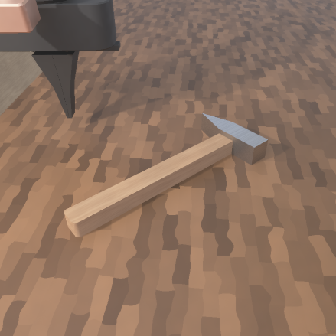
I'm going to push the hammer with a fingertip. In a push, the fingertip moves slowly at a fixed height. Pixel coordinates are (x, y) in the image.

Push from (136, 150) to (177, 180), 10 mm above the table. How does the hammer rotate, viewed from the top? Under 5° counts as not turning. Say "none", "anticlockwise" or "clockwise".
anticlockwise
